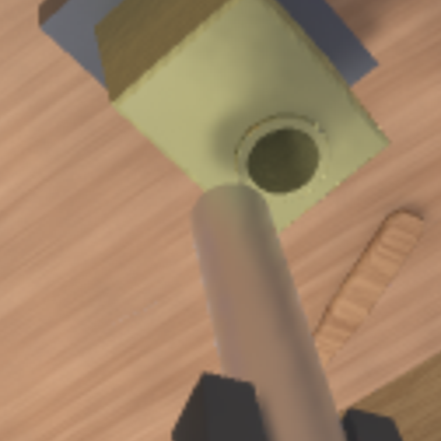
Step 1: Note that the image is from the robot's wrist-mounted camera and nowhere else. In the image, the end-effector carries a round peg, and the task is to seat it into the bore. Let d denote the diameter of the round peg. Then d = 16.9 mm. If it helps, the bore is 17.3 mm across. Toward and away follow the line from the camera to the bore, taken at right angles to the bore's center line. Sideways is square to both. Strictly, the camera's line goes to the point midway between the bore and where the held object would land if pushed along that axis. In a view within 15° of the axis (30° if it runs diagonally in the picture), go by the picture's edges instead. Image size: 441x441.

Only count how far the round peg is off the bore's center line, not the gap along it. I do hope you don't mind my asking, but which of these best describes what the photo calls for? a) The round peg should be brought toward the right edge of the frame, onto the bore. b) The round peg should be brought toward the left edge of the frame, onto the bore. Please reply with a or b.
a

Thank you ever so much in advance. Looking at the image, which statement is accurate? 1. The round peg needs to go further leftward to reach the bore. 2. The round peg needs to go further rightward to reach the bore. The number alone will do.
2

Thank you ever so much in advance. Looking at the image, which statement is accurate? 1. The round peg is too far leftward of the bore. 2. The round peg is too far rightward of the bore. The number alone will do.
1

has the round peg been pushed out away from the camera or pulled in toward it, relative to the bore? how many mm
pulled in toward the camera, 7 mm

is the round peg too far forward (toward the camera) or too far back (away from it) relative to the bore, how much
too far forward, 7 mm

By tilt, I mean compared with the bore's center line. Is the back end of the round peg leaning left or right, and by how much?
Left, 3°

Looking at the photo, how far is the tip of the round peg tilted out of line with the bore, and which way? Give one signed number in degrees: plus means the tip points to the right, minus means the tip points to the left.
3°

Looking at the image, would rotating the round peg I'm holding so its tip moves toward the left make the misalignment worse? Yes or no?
No
